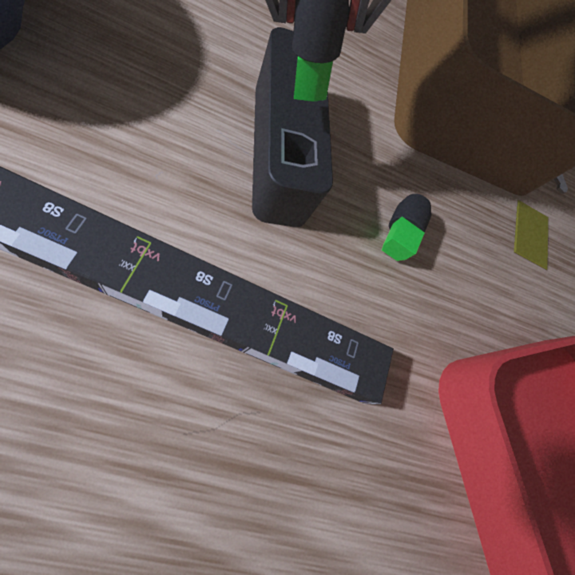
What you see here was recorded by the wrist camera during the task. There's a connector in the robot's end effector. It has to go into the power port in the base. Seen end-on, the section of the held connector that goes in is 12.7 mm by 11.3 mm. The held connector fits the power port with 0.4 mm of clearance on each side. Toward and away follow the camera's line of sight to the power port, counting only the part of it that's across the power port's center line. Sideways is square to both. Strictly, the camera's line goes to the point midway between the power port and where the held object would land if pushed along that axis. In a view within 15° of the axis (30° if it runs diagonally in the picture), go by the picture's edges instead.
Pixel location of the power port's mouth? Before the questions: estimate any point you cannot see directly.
(299, 149)
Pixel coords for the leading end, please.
(310, 90)
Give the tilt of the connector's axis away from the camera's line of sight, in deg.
59°
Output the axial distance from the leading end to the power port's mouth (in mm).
12 mm
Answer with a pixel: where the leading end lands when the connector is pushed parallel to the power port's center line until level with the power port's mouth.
(299, 116)
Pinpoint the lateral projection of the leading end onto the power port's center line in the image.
(311, 125)
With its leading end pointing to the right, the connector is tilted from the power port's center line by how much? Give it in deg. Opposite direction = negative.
16
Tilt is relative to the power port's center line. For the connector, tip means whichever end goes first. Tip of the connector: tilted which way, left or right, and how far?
16° to the right
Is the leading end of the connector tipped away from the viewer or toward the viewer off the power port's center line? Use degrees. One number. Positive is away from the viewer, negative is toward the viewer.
-5
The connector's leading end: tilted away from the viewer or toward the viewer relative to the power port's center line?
toward
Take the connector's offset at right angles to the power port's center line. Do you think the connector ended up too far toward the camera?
No
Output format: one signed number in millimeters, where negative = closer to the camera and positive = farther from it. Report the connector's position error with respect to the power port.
15
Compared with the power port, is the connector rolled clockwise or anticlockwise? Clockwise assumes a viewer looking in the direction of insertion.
clockwise
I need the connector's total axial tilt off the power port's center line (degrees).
17°
